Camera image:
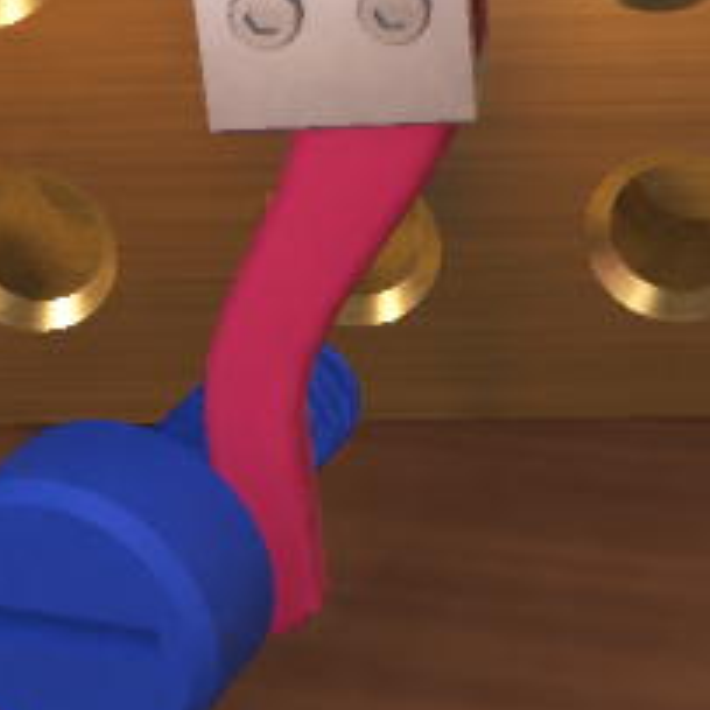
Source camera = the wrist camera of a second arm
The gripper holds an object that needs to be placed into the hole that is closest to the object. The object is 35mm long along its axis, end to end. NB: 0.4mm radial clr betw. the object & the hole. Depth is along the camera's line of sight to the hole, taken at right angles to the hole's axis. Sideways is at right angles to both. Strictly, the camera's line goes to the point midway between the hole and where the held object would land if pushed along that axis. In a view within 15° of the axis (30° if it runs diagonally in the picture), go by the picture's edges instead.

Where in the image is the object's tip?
(298, 387)

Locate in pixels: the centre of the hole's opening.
(348, 243)

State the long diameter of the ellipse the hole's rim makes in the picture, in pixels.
143 px

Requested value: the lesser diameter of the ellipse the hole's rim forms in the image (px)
124 px

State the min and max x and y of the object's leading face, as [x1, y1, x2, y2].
[236, 325, 362, 448]

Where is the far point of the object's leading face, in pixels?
(272, 435)

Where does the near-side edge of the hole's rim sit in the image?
(379, 188)

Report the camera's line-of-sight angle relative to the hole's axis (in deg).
30 degrees

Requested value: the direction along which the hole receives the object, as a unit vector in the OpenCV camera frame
[0.04, -0.34, 0.94]

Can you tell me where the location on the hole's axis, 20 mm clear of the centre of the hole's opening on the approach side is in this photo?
(286, 349)

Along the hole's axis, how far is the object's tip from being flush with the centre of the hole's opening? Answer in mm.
17.8 mm

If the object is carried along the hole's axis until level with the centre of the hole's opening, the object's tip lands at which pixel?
(352, 290)

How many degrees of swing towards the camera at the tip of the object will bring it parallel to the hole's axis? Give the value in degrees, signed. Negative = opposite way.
-6

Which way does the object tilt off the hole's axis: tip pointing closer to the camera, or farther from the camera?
Closer

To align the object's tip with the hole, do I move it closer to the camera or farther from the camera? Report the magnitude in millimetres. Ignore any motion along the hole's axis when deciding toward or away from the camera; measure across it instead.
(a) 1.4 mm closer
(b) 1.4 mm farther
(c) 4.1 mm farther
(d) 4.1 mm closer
d

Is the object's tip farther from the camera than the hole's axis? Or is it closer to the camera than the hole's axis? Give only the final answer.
Farther

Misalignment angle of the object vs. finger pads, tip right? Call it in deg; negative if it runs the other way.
18

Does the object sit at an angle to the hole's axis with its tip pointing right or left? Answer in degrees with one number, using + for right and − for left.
10

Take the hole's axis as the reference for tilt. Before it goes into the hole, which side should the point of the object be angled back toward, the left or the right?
It should be angled back toward the left.
